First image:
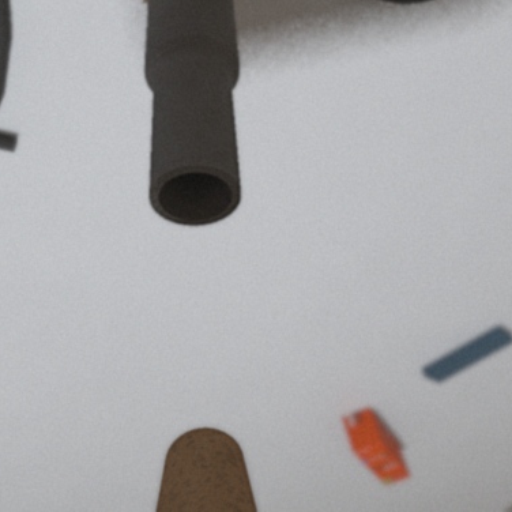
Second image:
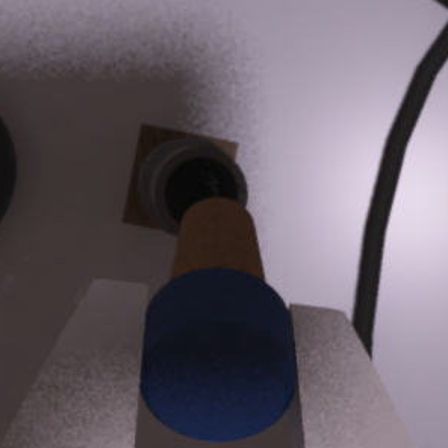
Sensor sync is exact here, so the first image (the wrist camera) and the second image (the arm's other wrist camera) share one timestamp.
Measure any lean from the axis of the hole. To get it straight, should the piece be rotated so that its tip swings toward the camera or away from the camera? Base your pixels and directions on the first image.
Toward the camera
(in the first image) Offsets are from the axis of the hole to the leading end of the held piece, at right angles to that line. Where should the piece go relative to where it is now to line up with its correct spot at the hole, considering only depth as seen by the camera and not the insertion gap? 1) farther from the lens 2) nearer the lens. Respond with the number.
1
